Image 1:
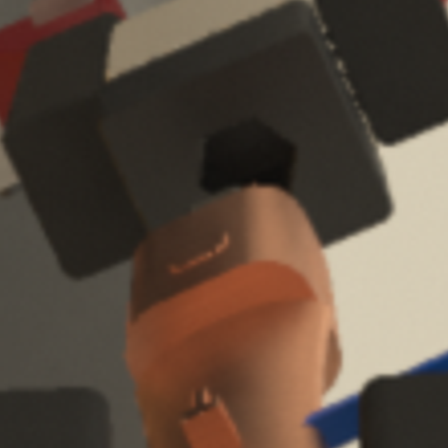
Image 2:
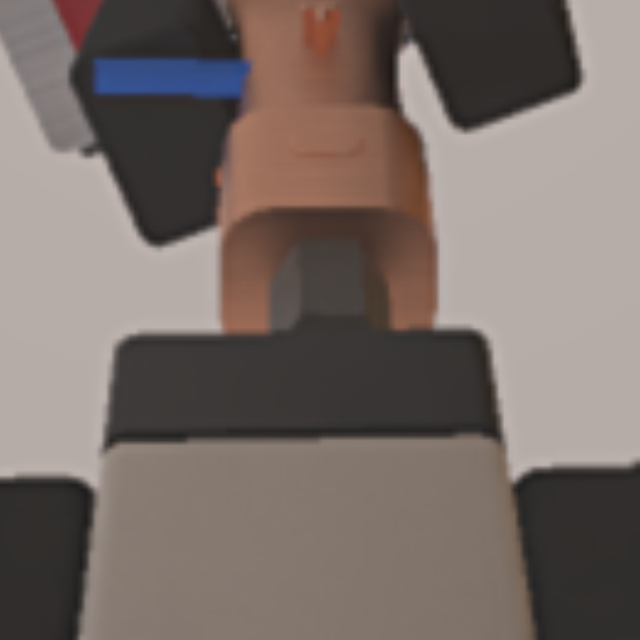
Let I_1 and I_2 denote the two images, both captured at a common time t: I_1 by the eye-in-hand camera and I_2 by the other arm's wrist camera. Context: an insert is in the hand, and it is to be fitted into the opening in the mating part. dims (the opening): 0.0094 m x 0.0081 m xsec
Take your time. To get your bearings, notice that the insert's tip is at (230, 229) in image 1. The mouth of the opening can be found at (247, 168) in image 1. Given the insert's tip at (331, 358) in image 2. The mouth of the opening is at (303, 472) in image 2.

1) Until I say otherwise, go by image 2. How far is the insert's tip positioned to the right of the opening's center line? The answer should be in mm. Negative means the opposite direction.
1.8

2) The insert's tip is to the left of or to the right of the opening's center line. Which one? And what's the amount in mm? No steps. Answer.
1.8 mm right

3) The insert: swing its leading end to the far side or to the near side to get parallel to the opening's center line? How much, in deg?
0°
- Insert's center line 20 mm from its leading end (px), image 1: (233, 346)
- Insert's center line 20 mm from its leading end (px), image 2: (324, 189)
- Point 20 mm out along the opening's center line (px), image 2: (300, 276)
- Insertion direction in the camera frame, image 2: [0.01, 0.35, -0.94]
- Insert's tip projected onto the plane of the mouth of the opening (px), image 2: (335, 473)
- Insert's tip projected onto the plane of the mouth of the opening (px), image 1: (228, 177)
